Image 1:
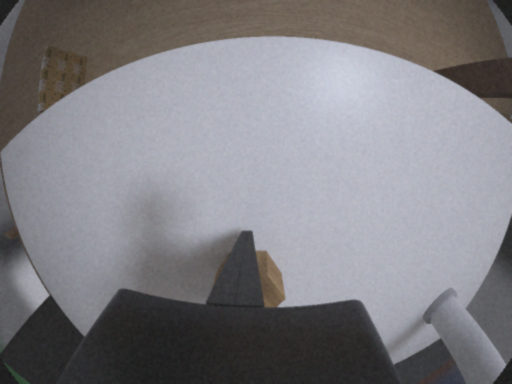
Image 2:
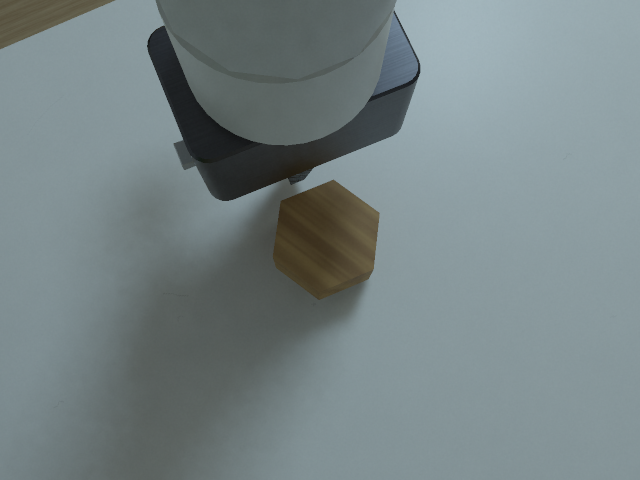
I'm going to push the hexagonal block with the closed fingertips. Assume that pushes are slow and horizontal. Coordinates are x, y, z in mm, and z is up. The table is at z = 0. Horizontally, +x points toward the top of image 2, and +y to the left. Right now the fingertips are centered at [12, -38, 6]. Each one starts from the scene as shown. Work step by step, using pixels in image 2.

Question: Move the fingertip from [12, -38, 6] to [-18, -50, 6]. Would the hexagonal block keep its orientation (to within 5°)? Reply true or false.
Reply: Center of mass: [326, 241]
Path: [294, 174] to [315, 225]
Looking along the push, its line passes 1 mm right of the center of mass.
That leaves almost no lever to turn it.
Answer: true

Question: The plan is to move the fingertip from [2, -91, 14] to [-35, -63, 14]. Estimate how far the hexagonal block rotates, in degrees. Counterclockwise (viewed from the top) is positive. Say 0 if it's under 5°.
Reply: Center of mass: [326, 241]
Path: [386, 188] to [338, 251]
Looking along the push, its line passes 9 mm left of the center of mass.
Pushing on the left turns it clockwise.
Answer: -33
